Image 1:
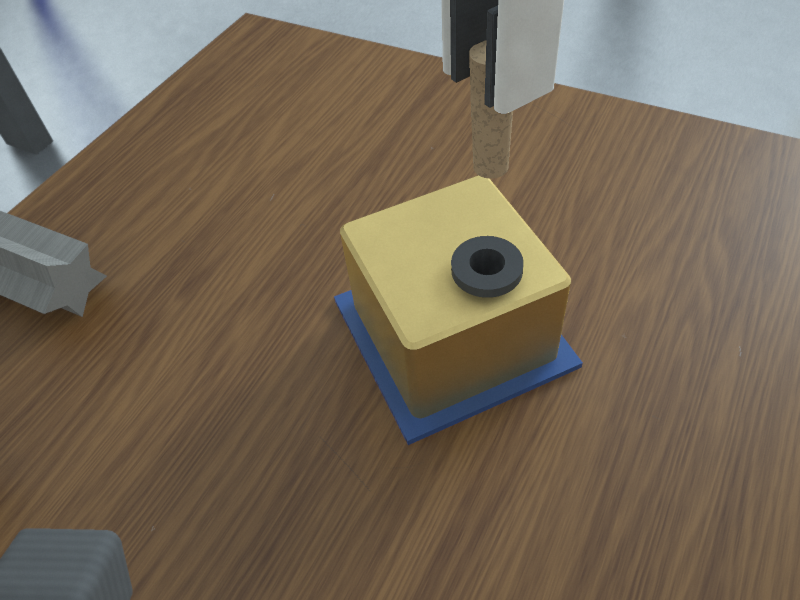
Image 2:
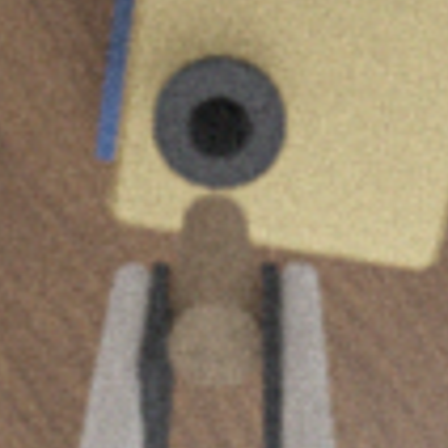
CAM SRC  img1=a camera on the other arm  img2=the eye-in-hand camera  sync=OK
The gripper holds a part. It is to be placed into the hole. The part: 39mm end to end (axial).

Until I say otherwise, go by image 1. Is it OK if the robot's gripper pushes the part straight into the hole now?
Yes. It's lined up and straight, so push it straight in.
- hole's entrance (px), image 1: [487, 261]
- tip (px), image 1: [490, 167]
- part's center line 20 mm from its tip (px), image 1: [491, 112]
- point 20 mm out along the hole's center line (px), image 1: [488, 221]
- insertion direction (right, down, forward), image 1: [0.06, 0.63, 0.77]
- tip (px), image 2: [214, 224]
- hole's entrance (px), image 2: [219, 128]
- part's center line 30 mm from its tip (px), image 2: [215, 314]
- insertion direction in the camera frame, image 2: [0.01, -0.45, 0.90]
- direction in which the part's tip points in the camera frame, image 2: [-0.02, -0.45, 0.89]
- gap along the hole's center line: 4.34 cm
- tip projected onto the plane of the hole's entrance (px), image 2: [219, 128]
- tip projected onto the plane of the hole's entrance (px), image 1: [487, 261]
